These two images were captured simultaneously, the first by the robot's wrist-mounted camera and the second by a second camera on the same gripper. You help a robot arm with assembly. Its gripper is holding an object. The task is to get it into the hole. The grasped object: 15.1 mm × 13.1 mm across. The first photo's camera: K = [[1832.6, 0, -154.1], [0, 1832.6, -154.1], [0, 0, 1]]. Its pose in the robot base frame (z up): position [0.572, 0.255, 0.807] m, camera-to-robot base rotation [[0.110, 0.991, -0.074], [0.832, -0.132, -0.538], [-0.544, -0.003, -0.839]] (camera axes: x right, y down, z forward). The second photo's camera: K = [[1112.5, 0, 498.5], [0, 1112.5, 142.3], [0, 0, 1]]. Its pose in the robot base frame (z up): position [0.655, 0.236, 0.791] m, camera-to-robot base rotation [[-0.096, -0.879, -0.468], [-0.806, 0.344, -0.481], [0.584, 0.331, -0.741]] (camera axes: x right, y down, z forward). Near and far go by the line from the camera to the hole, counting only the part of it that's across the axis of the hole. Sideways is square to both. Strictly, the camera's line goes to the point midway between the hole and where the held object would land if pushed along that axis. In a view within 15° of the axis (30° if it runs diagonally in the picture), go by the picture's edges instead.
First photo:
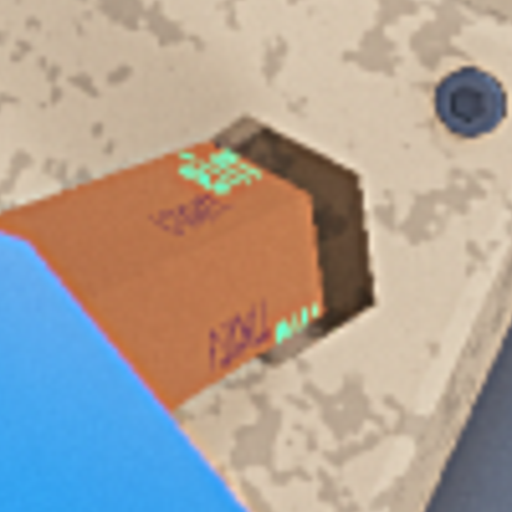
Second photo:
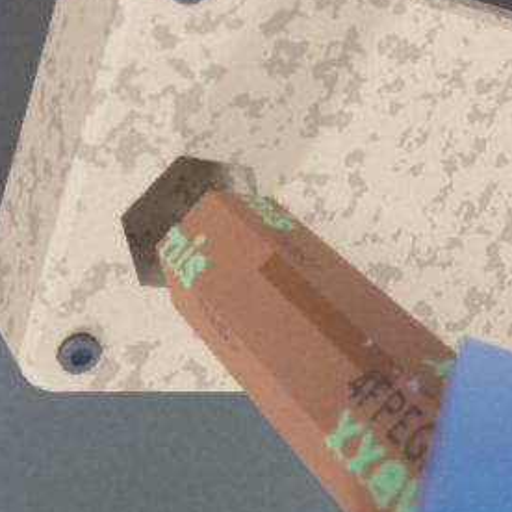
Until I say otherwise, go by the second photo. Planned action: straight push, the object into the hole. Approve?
Yes. It's lined up and straight, so guide it straight in.
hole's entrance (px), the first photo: [260, 240]
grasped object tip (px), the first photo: [221, 254]
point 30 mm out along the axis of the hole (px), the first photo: [69, 336]
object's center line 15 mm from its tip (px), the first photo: [127, 300]
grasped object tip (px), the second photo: [223, 251]
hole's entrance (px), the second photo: [197, 225]
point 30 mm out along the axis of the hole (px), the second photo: [325, 354]
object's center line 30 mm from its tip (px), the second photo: [365, 393]
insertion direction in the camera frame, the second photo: [-0.58, -0.33, 0.74]
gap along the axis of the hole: 6.7 mm
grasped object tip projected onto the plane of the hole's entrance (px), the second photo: [199, 227]
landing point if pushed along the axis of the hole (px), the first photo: [257, 236]
